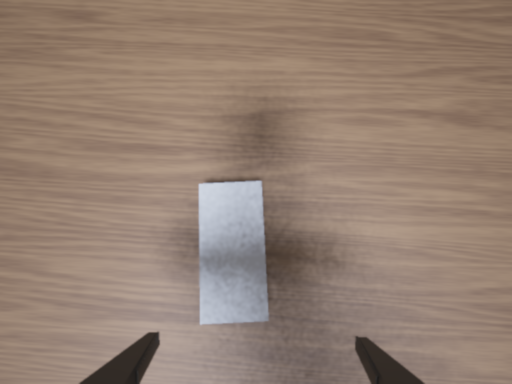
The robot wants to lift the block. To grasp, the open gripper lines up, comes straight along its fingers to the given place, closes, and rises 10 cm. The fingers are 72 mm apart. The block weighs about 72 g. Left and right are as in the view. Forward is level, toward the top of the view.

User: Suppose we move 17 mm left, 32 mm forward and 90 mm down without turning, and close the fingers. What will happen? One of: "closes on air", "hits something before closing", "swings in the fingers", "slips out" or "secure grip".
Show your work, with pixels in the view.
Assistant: Open fingertips: [179, 252] and [285, 254]
Their height above the table: 6 mm
Way in: clear.
The fingers overlap it by 19 mm from their tips.
Width at the pads: 41 mm
Once gripped, the pads press on it head-on.
Weight: about 72 g
Center of mass: [233, 249]
The pads can hold that.
Answer: secure grip
